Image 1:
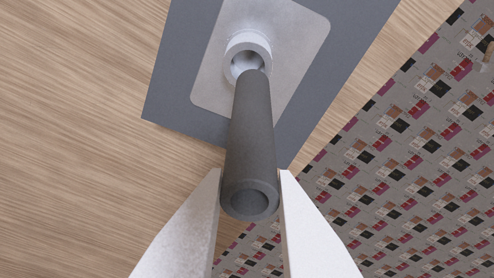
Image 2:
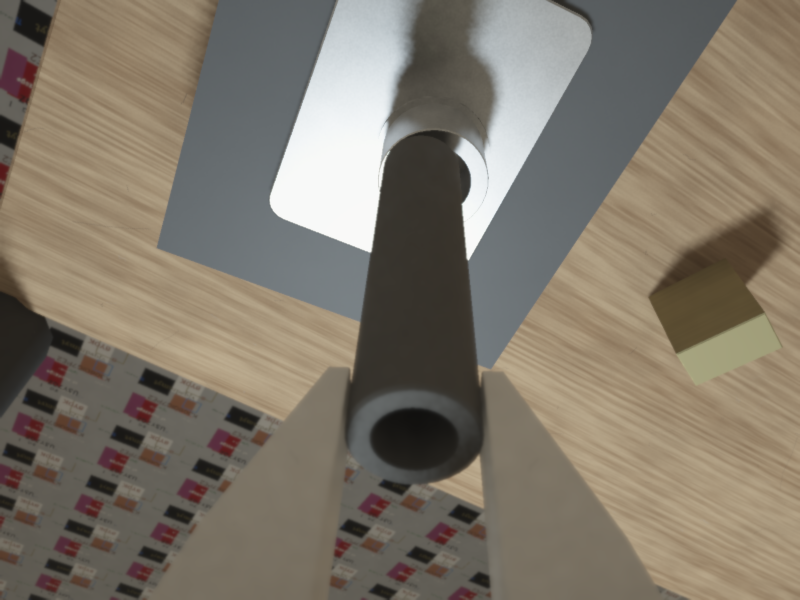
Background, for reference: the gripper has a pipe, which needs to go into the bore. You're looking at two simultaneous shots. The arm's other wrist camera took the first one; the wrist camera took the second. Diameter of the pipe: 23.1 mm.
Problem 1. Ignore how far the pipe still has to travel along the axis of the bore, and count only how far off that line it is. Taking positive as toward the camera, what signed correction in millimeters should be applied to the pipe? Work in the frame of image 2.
-8 mm

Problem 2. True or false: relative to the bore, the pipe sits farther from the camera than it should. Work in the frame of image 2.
False
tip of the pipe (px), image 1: x=252, y=85
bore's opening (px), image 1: x=247, y=67
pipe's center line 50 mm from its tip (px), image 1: x=251, y=122
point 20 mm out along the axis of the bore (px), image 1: x=246, y=78
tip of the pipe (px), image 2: x=421, y=172
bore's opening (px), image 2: x=433, y=182
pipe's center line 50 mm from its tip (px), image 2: x=418, y=256
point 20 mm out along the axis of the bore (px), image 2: x=433, y=210
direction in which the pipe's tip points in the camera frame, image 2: [0.03, -0.56, 0.83]
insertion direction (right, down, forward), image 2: [0.03, -0.56, 0.83]
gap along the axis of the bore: 11 mm
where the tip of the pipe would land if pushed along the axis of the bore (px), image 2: x=421, y=158
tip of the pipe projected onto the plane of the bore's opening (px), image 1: x=252, y=78
